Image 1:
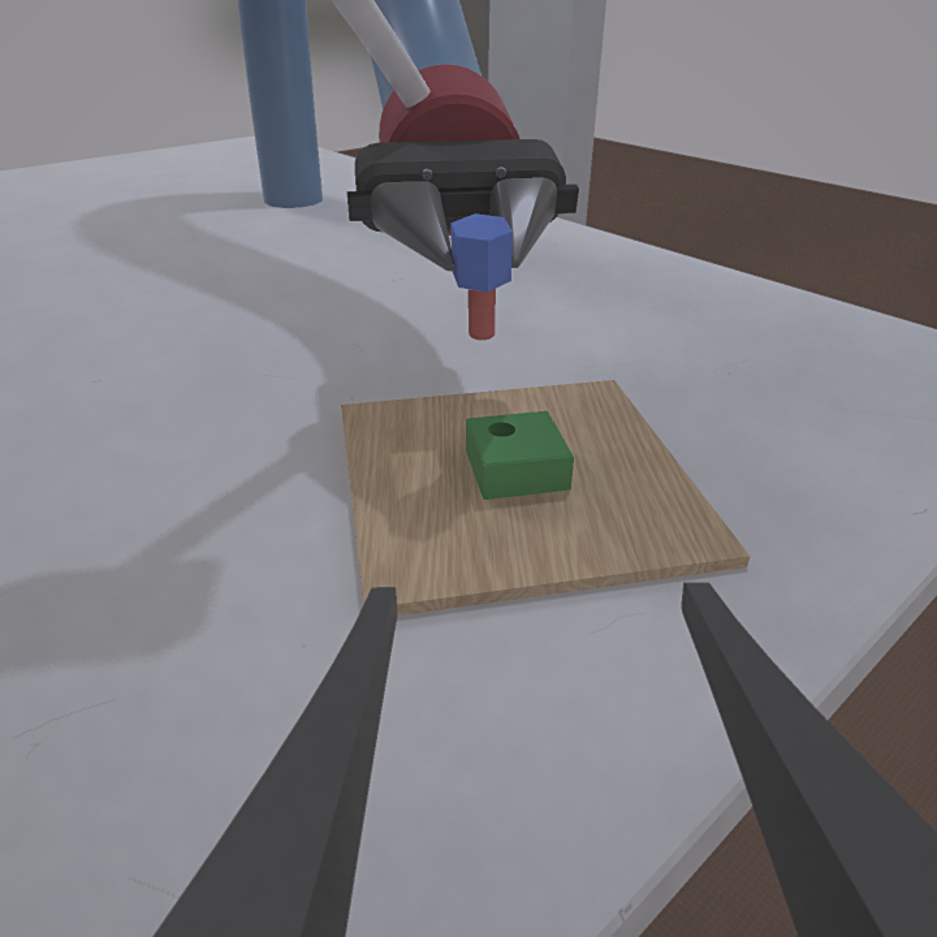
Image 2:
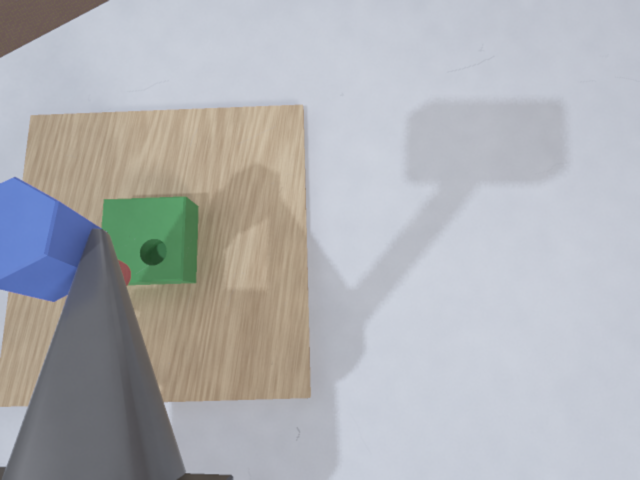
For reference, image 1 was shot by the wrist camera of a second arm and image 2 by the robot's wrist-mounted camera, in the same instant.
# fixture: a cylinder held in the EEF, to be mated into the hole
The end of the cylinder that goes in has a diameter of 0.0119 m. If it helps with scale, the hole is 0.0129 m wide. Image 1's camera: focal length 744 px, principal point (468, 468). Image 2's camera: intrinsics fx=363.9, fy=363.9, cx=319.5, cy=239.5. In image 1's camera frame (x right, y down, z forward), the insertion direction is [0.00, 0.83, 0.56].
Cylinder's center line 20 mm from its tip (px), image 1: (481, 293)

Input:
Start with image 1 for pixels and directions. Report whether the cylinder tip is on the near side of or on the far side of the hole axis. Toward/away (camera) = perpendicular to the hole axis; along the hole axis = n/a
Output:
Far side

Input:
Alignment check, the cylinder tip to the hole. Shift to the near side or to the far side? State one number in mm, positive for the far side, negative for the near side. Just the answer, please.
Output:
-13.6
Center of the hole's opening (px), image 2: (153, 252)
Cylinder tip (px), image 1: (482, 333)
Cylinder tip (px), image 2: (113, 277)
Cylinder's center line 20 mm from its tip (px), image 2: (79, 262)
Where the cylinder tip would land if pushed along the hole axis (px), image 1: (480, 414)
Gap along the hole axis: 41.9 mm
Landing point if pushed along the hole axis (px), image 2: (165, 284)

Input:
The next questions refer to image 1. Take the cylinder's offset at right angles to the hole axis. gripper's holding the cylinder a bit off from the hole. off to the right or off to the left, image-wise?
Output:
to the left

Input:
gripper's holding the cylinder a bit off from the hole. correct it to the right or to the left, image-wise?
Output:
to the right
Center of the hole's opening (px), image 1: (501, 429)

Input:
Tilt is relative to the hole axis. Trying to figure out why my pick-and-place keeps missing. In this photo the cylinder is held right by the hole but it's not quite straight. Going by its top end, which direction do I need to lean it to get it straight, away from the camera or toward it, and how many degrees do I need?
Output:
Away from the camera, 8.4°
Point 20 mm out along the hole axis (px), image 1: (503, 391)
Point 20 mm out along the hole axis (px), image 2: (130, 244)
